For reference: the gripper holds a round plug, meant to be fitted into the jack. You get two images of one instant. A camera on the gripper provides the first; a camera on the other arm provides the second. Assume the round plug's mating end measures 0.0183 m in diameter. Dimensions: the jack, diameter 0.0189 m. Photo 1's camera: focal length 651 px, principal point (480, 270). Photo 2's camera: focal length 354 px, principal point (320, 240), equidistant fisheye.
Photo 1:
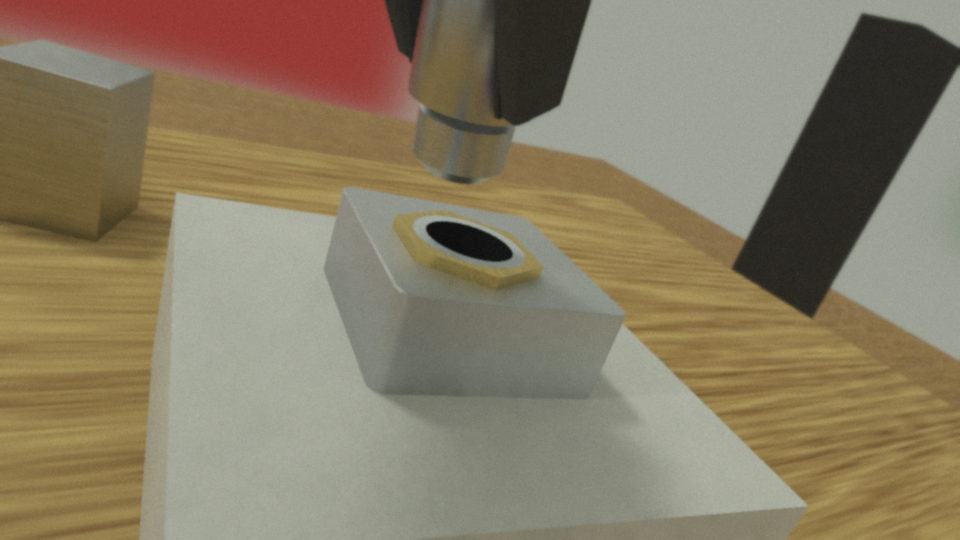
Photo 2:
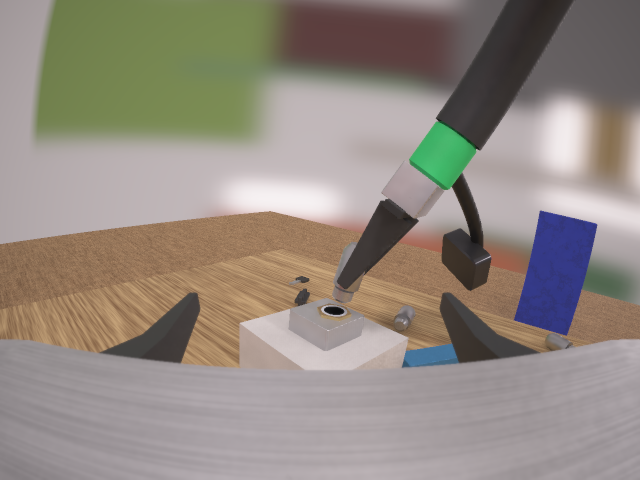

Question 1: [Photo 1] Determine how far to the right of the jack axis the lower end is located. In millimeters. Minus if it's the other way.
-7
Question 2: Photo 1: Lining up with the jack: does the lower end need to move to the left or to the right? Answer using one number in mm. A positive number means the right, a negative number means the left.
7
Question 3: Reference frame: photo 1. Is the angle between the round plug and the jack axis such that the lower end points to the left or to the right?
Right
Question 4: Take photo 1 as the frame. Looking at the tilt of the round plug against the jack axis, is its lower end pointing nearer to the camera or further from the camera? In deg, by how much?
10 degrees further
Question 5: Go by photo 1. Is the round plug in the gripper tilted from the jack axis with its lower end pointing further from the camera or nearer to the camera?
Further
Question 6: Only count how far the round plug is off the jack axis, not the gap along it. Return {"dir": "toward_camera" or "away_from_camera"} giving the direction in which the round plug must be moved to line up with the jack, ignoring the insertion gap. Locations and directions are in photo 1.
{"dir": "away_from_camera"}
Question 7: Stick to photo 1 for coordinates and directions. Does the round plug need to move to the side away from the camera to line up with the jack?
Yes
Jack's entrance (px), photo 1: (469, 240)
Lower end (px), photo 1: (455, 168)
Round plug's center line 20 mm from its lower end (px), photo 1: (478, 67)
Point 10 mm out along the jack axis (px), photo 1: (484, 195)
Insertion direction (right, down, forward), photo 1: [-0.31, 0.88, 0.37]
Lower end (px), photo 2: (340, 299)
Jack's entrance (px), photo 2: (334, 310)
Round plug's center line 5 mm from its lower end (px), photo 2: (342, 294)
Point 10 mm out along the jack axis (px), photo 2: (335, 300)
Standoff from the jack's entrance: 14 mm
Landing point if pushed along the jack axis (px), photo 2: (338, 313)
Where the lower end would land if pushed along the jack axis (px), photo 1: (435, 232)
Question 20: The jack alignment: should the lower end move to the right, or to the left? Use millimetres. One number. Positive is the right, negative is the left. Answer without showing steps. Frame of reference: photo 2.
-5
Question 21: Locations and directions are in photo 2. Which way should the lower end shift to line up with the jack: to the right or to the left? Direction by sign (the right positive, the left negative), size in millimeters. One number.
-5
